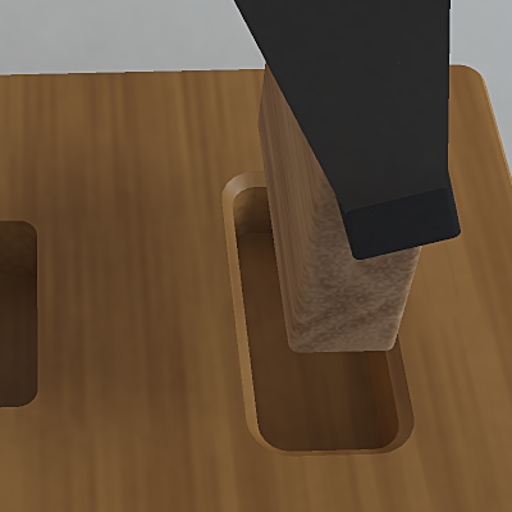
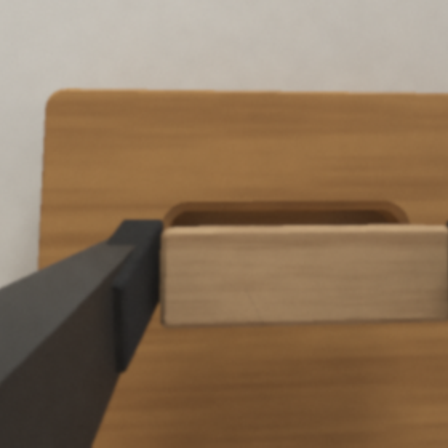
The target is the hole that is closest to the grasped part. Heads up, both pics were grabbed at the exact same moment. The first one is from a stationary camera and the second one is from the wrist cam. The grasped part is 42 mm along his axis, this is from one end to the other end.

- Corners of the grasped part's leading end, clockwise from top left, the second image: (176, 231), (393, 229), (394, 295), (175, 300)
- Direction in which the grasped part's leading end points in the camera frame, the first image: [0.00, 0.62, 0.78]
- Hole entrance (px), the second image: (287, 258)
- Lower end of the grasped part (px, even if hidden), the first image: (321, 229)
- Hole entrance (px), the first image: (312, 301)
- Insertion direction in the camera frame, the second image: [-0.14, 0.17, 0.98]
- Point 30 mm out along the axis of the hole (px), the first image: (335, 183)
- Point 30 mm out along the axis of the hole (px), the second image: (302, 265)
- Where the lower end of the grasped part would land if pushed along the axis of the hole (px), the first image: (308, 293)
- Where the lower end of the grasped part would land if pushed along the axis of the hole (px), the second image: (280, 260)
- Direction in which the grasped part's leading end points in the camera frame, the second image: [-0.13, 0.17, 0.98]
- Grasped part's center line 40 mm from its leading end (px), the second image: (308, 275)
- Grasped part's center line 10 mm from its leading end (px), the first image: (329, 187)
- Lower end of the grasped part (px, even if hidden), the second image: (286, 263)

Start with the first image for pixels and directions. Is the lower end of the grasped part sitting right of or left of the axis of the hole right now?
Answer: Left

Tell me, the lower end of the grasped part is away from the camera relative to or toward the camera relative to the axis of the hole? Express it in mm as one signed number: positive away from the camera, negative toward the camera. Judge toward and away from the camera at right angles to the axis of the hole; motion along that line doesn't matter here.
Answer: 2
